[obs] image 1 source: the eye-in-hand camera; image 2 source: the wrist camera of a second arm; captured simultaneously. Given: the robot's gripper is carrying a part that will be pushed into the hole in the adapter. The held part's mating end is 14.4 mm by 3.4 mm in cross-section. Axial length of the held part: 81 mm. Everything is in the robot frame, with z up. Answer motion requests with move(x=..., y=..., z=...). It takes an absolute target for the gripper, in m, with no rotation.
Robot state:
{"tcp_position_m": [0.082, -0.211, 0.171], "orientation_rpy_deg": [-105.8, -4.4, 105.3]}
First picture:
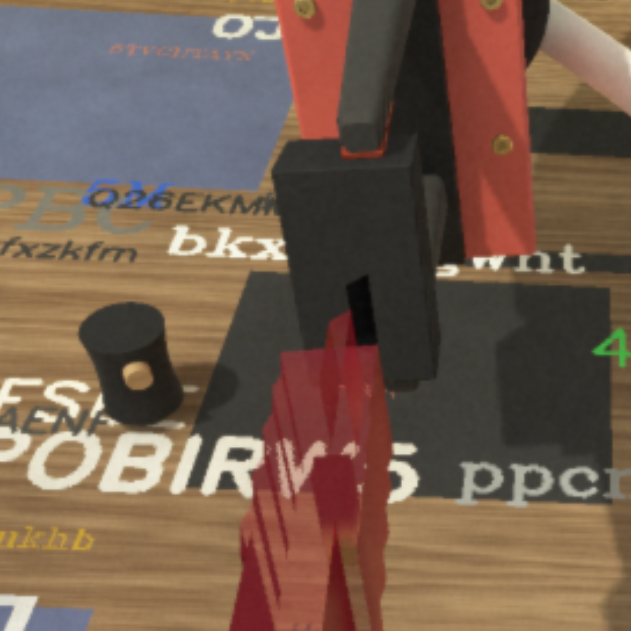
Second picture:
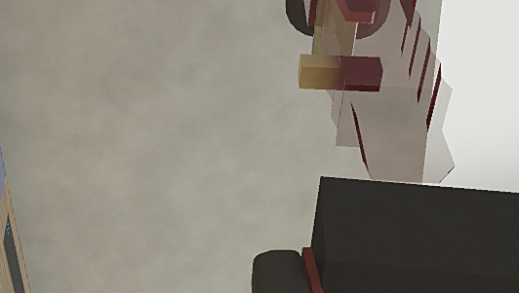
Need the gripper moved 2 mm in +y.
move(x=0.082, y=-0.209, z=0.171)
